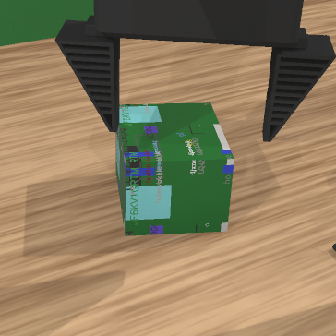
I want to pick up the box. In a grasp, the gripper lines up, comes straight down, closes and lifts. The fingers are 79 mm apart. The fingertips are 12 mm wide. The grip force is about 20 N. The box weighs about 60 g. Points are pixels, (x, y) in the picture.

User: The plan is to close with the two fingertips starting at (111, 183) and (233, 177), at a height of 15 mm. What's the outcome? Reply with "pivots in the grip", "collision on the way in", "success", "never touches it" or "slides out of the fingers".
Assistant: success
